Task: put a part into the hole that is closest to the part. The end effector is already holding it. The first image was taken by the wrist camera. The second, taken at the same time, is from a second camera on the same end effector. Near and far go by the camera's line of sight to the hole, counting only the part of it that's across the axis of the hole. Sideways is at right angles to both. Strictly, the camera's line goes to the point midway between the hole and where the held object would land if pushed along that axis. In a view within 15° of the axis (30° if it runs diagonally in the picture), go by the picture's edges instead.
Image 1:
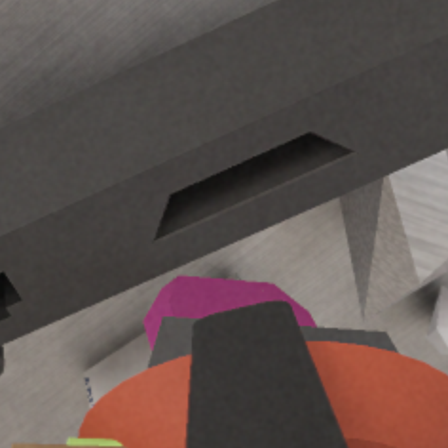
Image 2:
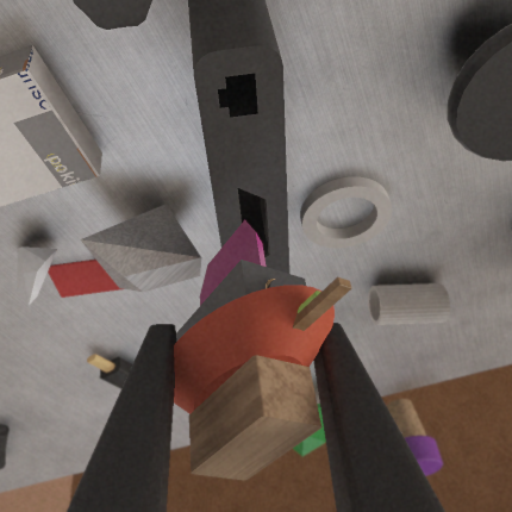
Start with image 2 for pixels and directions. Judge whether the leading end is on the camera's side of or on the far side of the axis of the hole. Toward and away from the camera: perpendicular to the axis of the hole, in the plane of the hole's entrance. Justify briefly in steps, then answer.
Image 2: leading end at (229, 244), hole at (254, 230)
Image 1: leading end at (224, 286), hole at (246, 181)
Let g be the gap along the axis, d the offset away from image 2's camera, and s the offset to the right in image 2
s ≈ -7.8 mm
In image 2 it looks 2.9 mm out along the axis: 0.75 g + 0.66 d + 0.02 s = 2.9
In image 1 it looks -11.2 mm across the axis (right is positive): 1.0 d + 0.07 s = -11.2
Solving: g = 13.5 mm, d = -10.7 mm
Answer: Camera's side
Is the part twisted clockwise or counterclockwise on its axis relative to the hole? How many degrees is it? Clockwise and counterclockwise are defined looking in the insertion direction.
Clockwise, 35°
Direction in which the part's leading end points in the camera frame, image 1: [-0.17, -0.56, 0.81]
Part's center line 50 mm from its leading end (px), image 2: (249, 419)
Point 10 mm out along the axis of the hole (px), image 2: (258, 255)
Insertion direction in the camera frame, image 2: [-0.08, -0.70, 0.71]
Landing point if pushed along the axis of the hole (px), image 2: (225, 209)
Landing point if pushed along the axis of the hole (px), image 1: (205, 240)
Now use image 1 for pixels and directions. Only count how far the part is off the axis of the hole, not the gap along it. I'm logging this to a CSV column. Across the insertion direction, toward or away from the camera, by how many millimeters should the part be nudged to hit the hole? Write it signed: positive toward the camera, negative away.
7.7
